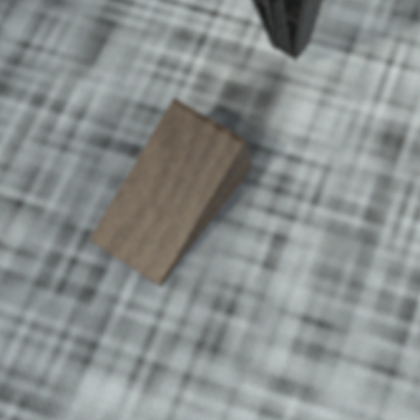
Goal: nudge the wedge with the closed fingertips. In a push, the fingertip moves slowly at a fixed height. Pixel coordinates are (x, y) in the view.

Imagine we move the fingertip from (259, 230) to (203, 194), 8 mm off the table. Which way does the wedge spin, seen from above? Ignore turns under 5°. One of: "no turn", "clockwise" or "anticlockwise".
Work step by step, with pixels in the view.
In the view, it goes mostly left.
The center of mass is at (181, 180).
The push's line passes through the center of mass.
Pushing left, through the center of mass, slides it with almost no turn.
Answer: no turn
